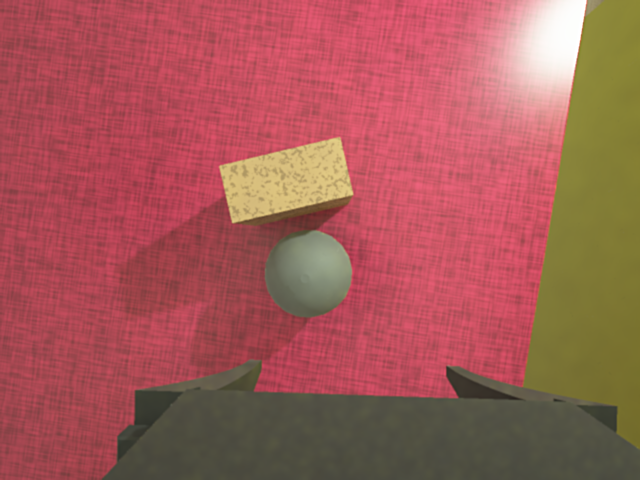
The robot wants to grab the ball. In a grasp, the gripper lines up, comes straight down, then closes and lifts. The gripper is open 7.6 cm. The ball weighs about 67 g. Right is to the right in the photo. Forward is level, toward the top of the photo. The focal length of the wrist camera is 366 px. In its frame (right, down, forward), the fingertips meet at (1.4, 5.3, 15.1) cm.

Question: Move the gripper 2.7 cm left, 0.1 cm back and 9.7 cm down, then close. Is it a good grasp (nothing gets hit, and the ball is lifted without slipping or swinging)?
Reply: No.

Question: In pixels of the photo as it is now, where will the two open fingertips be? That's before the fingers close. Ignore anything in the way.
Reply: (249, 315) and (360, 318)

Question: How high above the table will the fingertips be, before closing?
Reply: 3.4 cm
